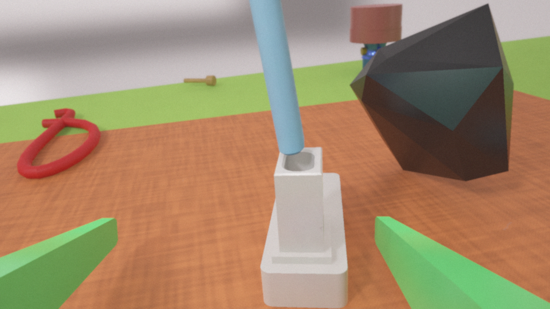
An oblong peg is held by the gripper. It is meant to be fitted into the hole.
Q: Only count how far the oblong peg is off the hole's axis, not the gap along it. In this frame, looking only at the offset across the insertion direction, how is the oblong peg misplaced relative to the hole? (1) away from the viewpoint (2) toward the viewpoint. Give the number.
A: 1
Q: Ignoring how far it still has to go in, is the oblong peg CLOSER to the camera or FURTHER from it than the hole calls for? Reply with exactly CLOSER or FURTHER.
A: FURTHER
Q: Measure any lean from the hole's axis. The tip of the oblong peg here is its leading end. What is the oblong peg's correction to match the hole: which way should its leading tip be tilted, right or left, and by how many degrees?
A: Left, 6.7 degrees
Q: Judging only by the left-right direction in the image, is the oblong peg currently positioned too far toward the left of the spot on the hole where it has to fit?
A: Yes
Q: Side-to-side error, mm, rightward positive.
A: -1.8 mm
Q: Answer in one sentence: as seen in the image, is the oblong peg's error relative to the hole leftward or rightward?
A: Its error is leftward.
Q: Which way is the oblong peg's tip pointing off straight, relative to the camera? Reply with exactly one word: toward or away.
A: away
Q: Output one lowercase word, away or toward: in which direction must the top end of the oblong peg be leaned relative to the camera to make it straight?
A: away
